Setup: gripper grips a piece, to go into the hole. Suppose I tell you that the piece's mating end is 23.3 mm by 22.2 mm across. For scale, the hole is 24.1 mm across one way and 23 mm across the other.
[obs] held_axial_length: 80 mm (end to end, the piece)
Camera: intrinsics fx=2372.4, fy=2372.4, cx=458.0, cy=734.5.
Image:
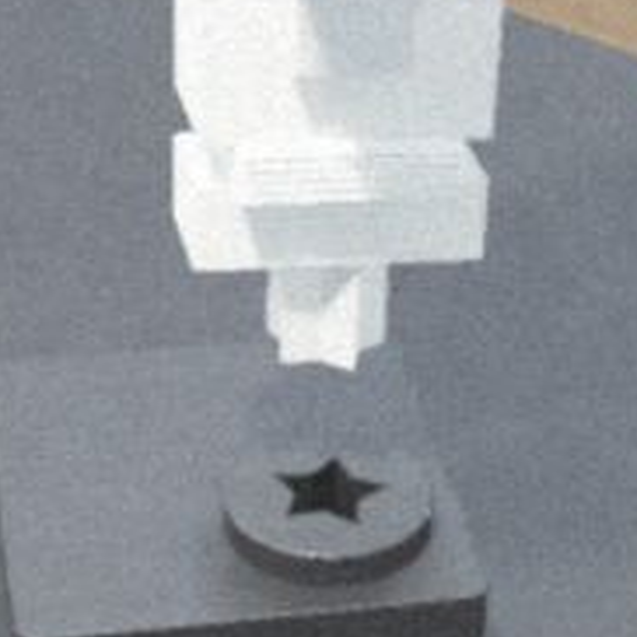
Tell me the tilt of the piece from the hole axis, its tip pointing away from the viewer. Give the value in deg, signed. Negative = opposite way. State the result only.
-7

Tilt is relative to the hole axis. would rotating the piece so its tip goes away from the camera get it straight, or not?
yes

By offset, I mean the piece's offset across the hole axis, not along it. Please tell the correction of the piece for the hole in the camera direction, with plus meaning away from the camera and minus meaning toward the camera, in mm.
-8.7 mm

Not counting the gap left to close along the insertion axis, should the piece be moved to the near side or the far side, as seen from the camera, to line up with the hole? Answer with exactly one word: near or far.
near

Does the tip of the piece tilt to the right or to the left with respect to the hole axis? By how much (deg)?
Left, 1°
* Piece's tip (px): [323, 345]
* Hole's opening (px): [328, 491]
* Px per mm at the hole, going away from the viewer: 2.9
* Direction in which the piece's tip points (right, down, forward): [-0.07, 0.82, 0.57]
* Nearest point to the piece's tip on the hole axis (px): [331, 370]
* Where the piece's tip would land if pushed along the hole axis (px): [320, 466]
